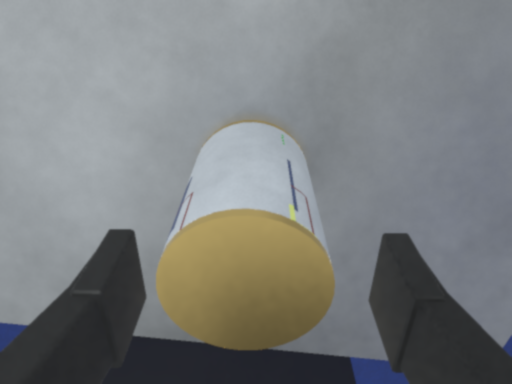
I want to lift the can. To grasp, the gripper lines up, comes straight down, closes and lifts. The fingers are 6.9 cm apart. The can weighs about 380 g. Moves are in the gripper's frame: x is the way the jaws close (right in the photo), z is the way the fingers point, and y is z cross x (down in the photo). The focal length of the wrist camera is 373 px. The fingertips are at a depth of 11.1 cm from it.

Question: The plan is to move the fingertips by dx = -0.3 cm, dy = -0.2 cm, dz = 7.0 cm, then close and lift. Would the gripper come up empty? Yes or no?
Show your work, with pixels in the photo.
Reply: Open fingertips: (176, 160) and (327, 162)
Their height above the table: 6.9 cm
Way in: clear.
The fingers overlap it by 4.1 cm from their tips.
They meet a corner or a slope.
That's too steep for friction to hold.
Answer: Yes

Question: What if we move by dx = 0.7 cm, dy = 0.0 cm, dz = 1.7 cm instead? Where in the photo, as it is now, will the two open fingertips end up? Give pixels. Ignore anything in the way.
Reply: (176, 233) and (383, 236)

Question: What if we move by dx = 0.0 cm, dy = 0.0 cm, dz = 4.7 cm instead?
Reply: (173, 189) and (344, 191)

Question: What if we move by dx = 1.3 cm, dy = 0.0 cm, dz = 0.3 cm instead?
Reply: (185, 260) and (414, 263)

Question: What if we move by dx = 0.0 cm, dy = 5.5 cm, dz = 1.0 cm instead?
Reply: (168, 356) and (344, 359)

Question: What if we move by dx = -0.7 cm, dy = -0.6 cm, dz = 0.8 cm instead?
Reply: (125, 232) and (348, 235)

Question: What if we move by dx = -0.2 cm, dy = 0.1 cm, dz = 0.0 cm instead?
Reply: (136, 266) and (368, 270)
